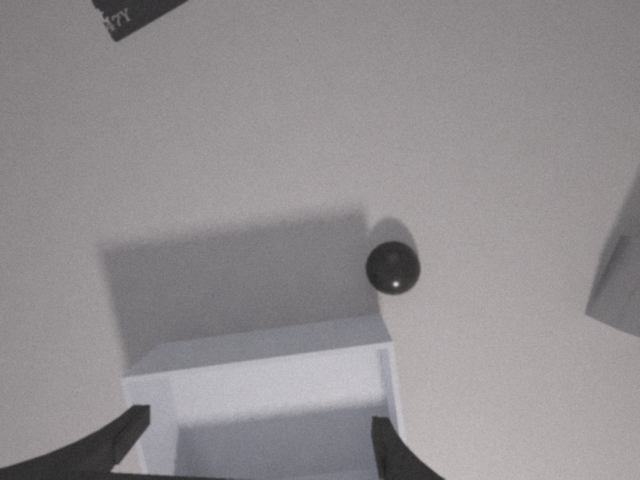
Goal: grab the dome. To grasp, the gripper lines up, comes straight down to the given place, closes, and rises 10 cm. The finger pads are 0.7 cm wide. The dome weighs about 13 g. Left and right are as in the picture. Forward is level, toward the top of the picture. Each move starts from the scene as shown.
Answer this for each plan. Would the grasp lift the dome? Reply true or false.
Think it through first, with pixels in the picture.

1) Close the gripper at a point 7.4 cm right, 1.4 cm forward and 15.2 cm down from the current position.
Open fingertips: (347, 273) and (445, 278)
Their height above the table: 1.6 cm
Way in: clear.
The fingers overlap it by 0.5 cm from their tips.
They meet a corner or a slope.
That's too steep for friction to hold.
Answer: false

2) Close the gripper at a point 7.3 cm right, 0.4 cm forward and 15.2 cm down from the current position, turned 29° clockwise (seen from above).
Open fingertips: (352, 264) and (434, 313)
Their height above the table: 1.6 cm
Way in: clear.
The fingers overlap it by 0.4 cm from their tips.
They meet a corner or a slope.
That's too steep for friction to hold.
Answer: false
